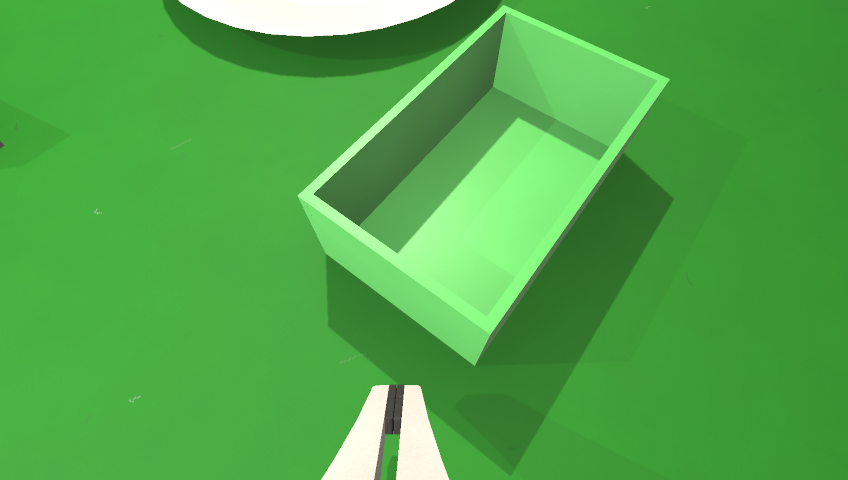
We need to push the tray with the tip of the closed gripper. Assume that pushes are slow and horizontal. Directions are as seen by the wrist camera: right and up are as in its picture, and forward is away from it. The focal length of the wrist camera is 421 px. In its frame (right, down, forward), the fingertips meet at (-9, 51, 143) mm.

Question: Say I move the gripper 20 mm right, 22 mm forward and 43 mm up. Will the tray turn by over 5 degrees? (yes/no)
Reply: no

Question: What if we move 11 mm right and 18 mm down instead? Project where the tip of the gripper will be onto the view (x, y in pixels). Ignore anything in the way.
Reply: (430, 443)

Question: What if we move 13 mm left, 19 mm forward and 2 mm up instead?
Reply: (366, 368)

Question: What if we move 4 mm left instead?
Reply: (386, 391)

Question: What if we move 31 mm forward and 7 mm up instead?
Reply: (402, 347)

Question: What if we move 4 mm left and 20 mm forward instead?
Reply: (389, 373)

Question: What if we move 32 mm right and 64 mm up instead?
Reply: (492, 203)

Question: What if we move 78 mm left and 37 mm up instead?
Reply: (167, 283)
